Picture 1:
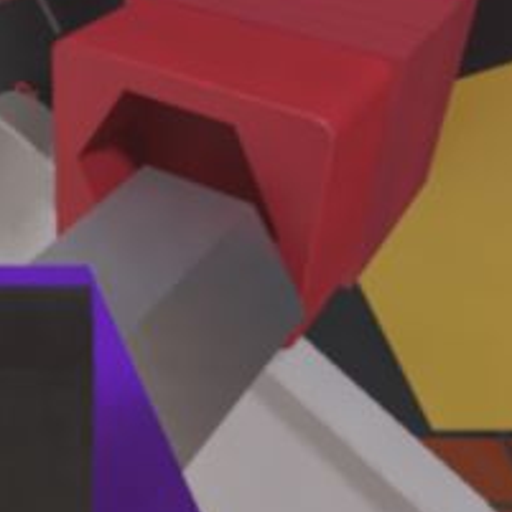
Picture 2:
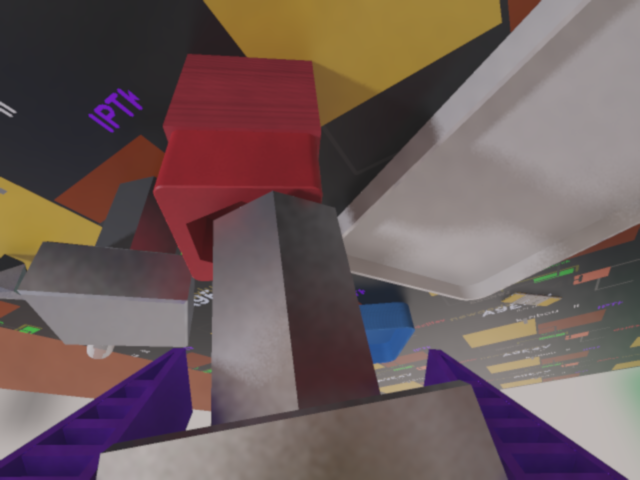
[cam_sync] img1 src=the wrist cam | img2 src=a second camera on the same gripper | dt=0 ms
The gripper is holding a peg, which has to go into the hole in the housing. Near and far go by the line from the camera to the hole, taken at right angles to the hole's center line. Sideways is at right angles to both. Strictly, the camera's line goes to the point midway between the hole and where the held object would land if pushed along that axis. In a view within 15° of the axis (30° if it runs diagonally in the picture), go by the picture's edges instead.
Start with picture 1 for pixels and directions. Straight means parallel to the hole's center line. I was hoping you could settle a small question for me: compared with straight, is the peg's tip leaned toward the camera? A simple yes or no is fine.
Yes
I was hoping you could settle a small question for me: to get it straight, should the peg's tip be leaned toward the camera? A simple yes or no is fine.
No
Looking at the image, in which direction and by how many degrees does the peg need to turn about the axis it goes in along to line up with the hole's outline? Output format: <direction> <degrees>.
clockwise 3
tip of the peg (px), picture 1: (198, 265)
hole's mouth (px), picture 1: (170, 196)
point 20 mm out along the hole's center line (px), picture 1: (98, 258)
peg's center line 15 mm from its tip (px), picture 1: (144, 321)
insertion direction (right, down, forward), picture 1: [0.60, -0.43, 0.67]
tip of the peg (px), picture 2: (278, 233)
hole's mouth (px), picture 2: (248, 242)
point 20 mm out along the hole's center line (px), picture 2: (244, 300)
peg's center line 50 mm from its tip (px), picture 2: (300, 425)
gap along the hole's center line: 2.1 mm
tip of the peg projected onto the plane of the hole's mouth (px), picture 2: (278, 228)
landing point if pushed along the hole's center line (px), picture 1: (205, 259)
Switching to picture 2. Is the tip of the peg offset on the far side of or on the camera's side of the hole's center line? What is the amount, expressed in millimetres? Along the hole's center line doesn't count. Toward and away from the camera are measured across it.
camera's side, 8.0 mm
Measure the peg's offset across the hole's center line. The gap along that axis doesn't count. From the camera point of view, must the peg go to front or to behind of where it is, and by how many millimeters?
To behind, 8.0 mm
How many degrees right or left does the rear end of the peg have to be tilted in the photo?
6° left.
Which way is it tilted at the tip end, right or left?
left
